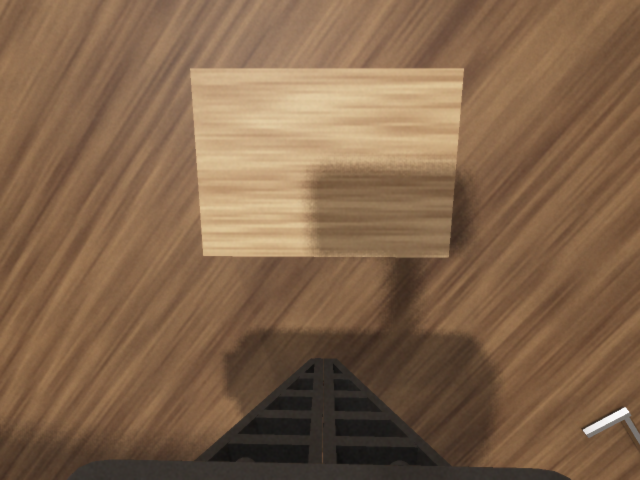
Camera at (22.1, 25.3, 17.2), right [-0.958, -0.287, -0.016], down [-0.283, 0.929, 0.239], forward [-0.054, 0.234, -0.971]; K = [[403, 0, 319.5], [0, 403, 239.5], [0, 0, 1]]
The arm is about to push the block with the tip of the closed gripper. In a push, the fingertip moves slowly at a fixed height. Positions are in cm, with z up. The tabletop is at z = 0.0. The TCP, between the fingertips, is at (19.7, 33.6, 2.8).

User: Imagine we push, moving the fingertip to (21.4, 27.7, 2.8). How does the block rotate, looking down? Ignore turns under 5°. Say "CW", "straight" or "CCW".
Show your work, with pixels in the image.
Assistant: The push goes from (323, 365) to (328, 213).
In the image, it goes mostly up.
The center of mass is at (325, 164).
The push's line passes through the center of mass.
Pushing up, through the center of mass, slides it with almost no turn.
Answer: straight

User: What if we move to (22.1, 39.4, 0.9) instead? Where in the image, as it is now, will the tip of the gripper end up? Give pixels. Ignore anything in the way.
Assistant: (239, 435)

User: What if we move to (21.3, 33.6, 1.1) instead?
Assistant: (289, 334)
